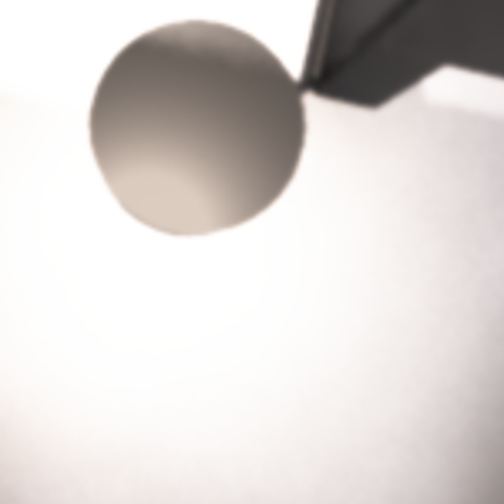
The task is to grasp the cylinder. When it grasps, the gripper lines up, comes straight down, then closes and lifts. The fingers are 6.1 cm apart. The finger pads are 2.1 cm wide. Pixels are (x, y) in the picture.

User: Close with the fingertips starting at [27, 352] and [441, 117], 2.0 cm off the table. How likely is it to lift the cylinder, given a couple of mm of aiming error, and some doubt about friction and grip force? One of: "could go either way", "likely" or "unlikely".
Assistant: likely
